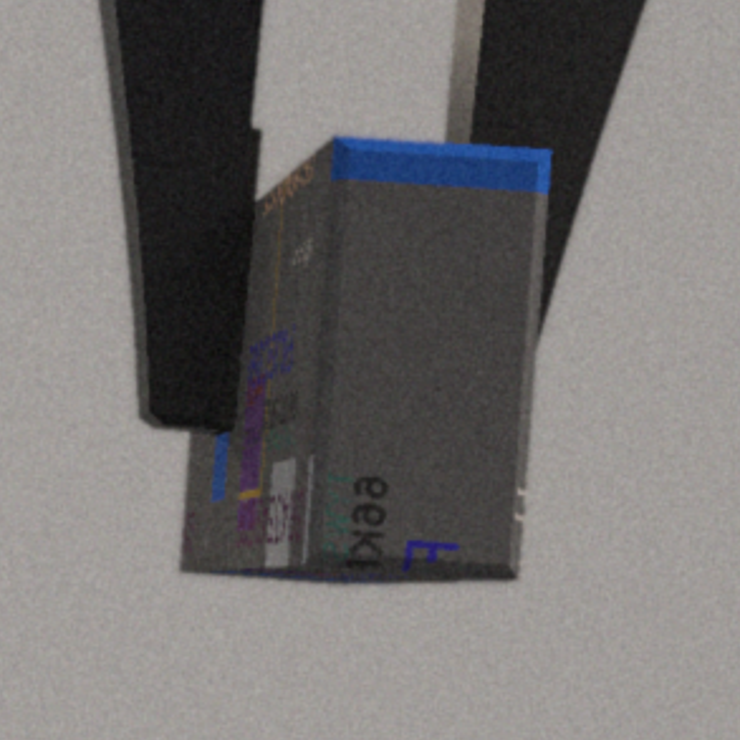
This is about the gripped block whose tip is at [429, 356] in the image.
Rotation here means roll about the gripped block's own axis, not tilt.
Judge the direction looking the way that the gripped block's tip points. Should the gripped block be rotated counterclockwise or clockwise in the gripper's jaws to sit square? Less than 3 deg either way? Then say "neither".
neither

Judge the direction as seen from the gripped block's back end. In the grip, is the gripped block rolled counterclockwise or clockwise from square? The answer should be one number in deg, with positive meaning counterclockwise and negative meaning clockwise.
-1.2
